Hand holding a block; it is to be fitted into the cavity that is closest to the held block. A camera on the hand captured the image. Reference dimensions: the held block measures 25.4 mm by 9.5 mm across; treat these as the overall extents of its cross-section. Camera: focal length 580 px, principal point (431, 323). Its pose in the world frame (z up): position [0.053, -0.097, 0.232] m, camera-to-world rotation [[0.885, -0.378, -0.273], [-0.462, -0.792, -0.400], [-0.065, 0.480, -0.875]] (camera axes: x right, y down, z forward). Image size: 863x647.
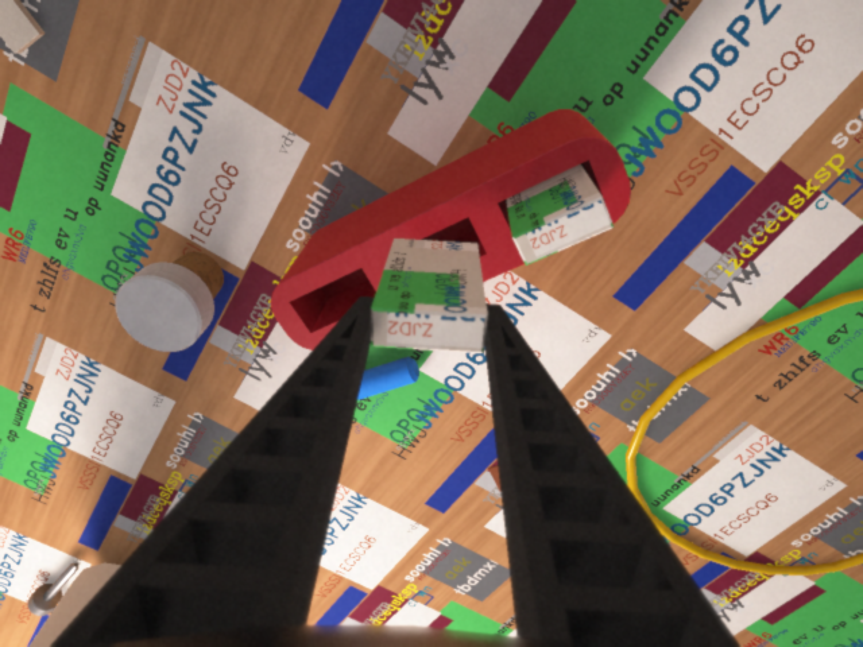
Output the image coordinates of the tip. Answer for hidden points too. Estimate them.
(435, 255)
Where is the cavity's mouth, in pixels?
(436, 254)
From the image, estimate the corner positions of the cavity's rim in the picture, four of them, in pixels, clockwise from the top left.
(387, 255), (468, 216), (487, 253), (407, 289)
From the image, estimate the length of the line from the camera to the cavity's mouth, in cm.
19.3 cm
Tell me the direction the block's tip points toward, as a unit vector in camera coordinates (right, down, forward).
[0.03, -0.41, 0.91]
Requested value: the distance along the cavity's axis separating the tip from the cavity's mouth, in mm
12
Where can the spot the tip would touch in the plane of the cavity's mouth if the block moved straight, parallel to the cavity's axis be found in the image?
(437, 241)
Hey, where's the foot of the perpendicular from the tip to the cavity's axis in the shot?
(434, 268)
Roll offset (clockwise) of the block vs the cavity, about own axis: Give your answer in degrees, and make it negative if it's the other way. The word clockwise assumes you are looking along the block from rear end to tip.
+30.4
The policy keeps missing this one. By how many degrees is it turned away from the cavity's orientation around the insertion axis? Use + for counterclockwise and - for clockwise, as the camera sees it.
-30.4°
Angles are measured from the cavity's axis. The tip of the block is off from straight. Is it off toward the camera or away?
away
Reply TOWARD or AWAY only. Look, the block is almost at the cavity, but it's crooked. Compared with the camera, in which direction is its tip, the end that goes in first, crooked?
AWAY
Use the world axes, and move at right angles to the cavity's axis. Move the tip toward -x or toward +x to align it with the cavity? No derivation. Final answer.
-x
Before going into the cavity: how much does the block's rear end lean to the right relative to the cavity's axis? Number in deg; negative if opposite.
+1.2
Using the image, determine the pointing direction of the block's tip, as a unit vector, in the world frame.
[-0.07, -0.06, -1.00]
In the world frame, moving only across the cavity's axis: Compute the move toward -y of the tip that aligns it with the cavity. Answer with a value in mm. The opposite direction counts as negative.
+4
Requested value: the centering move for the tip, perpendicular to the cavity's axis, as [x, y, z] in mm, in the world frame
[-2.2, -4.0, 0.0]
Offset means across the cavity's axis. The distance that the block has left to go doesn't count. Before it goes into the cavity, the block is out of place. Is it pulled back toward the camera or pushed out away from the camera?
Pulled back
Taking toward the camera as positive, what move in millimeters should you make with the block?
-5 mm
